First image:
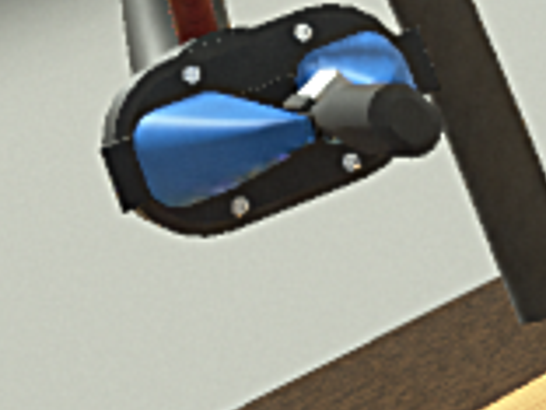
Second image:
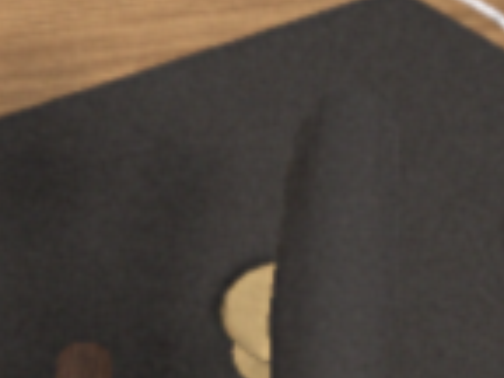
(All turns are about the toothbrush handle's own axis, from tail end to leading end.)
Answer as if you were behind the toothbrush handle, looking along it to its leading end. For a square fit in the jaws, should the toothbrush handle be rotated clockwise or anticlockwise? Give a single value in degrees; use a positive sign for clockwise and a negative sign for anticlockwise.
-27
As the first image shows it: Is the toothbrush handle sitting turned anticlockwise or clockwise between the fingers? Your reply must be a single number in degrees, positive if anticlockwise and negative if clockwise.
27
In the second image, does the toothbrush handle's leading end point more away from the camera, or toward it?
Away
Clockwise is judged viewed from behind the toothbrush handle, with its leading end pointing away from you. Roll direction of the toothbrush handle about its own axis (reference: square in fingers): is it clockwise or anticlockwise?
Clockwise
